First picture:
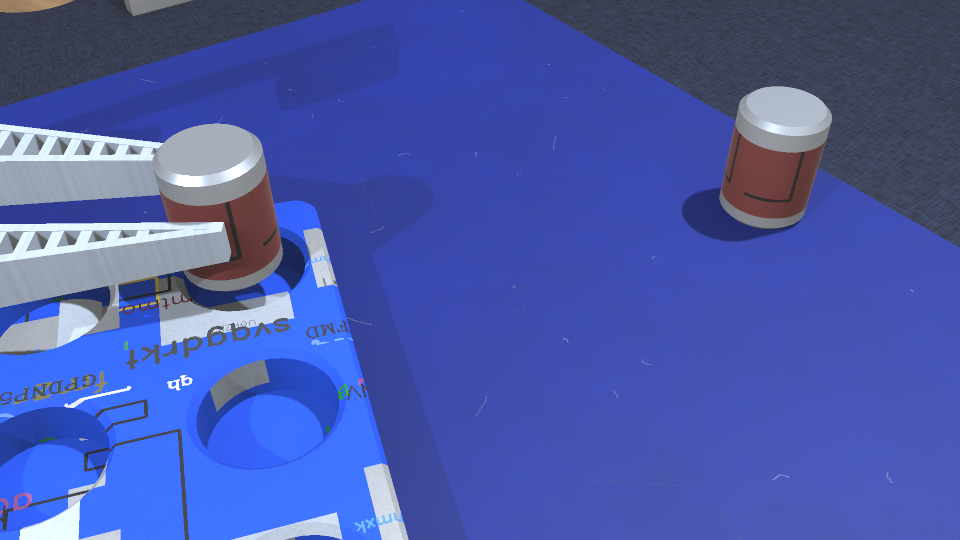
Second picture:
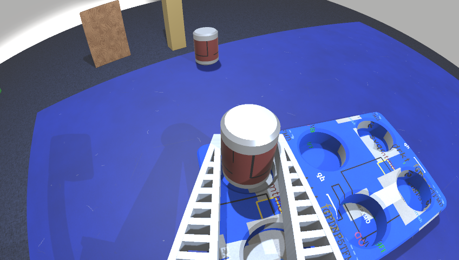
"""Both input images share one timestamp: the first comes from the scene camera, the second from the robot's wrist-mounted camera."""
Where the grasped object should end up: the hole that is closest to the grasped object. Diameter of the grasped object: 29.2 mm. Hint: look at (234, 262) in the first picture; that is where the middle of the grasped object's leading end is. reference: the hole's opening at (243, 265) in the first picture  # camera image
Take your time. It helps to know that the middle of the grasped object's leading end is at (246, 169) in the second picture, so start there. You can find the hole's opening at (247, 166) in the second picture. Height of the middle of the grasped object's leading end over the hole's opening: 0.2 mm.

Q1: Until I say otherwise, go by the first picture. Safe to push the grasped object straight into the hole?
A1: Not yet. Shift the grasped object 2.5 mm right. Then push it straight in.
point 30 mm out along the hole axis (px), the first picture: (224, 183)
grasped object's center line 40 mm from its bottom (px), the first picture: (206, 151)
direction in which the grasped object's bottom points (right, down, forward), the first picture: [0.00, 0.75, 0.66]
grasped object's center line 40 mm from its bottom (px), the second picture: (250, 121)
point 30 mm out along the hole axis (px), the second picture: (250, 132)
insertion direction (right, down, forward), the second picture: [0.00, 0.71, 0.71]
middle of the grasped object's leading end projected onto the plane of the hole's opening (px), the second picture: (246, 169)
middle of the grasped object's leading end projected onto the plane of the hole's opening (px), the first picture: (234, 263)

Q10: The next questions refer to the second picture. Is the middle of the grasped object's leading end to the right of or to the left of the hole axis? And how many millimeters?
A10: left, 0.6 mm

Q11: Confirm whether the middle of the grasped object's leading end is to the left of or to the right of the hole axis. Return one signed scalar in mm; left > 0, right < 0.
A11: 0.6
